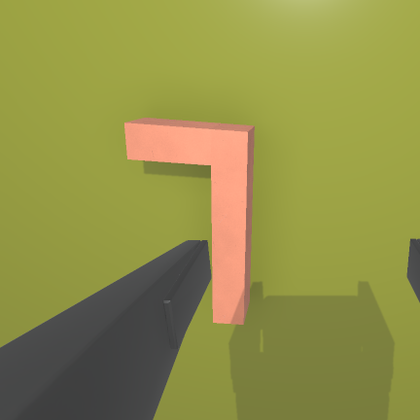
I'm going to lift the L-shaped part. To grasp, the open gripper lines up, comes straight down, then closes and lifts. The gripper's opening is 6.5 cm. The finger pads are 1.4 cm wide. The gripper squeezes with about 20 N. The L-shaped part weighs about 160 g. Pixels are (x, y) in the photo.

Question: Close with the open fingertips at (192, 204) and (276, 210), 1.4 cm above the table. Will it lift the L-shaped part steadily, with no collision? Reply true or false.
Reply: true
